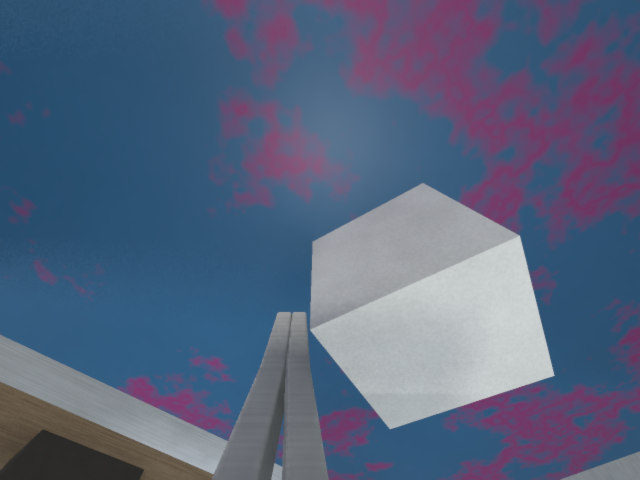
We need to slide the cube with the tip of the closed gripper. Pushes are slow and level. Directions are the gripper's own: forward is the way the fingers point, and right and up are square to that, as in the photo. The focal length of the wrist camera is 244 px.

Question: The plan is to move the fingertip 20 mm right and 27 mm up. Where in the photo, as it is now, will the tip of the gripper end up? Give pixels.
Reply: (341, 274)

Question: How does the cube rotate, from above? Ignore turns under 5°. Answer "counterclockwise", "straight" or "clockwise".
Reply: clockwise
